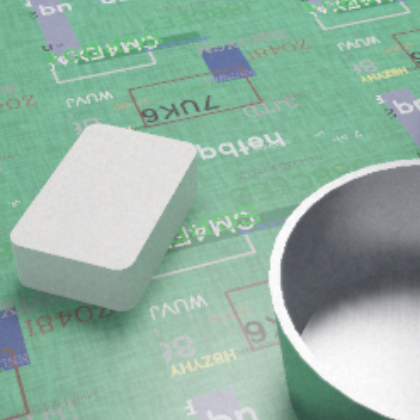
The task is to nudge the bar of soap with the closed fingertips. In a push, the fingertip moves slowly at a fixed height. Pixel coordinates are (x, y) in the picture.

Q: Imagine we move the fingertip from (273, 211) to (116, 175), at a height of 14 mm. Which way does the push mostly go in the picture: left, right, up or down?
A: left

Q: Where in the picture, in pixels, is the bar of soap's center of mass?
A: (110, 212)

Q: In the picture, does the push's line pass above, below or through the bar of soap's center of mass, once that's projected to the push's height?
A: Above it

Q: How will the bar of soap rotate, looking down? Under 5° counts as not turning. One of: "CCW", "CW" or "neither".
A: CCW
